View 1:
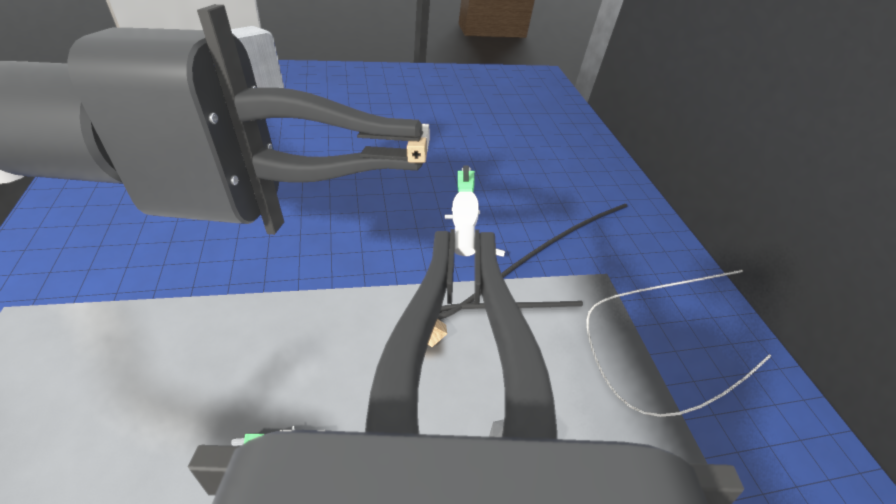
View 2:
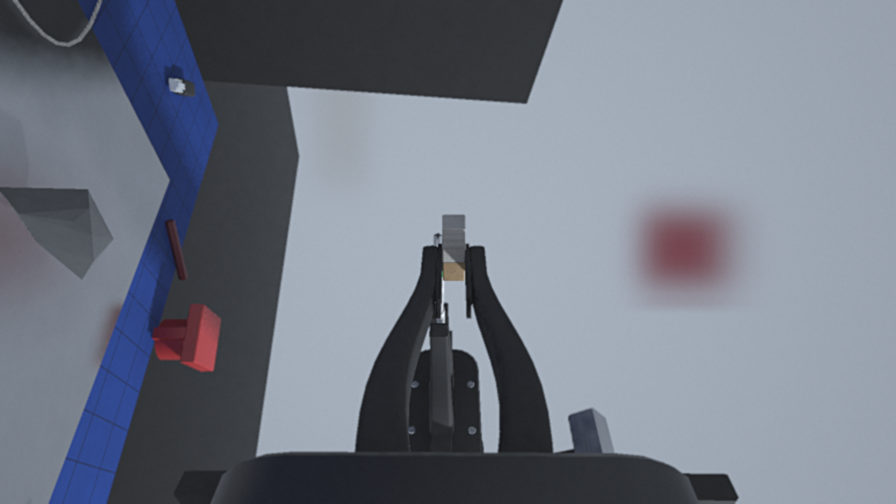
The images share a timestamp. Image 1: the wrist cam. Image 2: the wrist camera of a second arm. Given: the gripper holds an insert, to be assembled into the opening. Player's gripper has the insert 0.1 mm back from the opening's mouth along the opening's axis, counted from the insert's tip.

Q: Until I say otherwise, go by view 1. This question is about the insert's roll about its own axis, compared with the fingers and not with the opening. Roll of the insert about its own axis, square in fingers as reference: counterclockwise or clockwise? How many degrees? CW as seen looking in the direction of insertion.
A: 1.0 degrees counterclockwise
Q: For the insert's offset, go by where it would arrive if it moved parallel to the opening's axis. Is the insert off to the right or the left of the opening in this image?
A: The right
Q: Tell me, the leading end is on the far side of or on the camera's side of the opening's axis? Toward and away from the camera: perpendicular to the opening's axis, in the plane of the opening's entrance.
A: Far side
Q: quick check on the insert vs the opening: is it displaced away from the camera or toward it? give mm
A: away from the camera, 4.1 mm
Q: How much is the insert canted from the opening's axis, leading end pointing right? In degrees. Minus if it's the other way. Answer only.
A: 0.0
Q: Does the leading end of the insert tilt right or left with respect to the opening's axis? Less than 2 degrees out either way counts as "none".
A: none
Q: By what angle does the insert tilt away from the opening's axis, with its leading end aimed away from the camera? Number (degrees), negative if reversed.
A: 0.0
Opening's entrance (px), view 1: (416, 154)
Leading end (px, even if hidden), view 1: (466, 168)
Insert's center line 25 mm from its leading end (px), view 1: (465, 194)
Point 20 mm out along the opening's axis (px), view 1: (412, 173)
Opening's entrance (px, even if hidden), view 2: (453, 274)
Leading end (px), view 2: (437, 235)
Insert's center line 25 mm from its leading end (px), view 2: (439, 273)
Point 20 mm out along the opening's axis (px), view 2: (453, 305)
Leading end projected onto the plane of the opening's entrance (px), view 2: (437, 234)
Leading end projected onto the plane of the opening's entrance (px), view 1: (466, 168)
